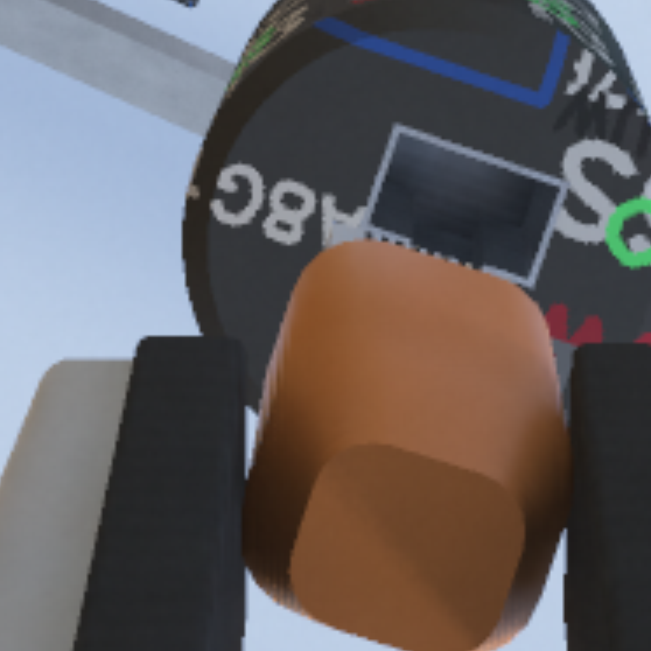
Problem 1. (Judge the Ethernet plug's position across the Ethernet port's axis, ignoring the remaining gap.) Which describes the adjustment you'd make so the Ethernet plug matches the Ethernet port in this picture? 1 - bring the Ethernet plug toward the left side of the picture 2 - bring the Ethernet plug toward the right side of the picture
2

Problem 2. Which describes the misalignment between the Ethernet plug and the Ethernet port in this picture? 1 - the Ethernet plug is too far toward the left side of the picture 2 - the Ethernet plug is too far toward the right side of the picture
1
